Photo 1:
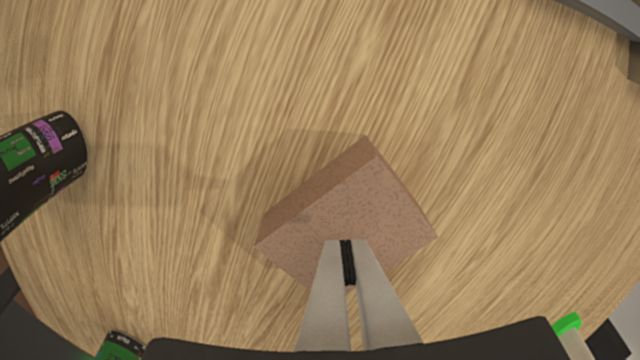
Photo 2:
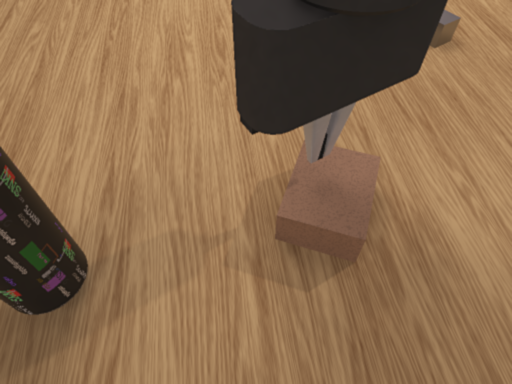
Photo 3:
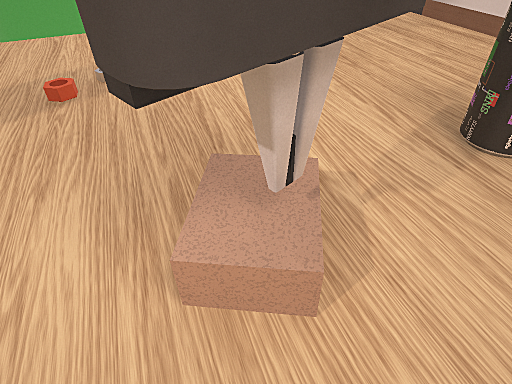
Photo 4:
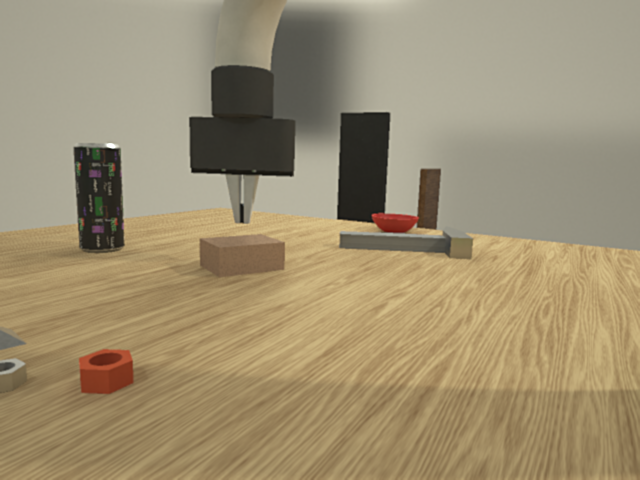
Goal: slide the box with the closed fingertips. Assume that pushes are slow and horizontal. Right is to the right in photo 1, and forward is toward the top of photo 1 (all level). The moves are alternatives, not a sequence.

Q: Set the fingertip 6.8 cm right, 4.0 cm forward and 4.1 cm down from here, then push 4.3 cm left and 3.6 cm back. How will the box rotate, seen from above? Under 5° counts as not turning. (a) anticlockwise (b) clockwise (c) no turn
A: c

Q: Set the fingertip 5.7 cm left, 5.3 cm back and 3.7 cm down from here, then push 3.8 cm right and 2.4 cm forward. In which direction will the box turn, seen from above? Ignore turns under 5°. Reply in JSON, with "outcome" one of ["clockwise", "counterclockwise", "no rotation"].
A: {"outcome": "no rotation"}

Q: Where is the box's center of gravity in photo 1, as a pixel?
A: [345, 226]

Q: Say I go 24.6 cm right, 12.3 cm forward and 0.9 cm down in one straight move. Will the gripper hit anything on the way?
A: No

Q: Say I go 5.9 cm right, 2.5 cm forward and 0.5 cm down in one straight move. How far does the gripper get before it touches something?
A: All the way
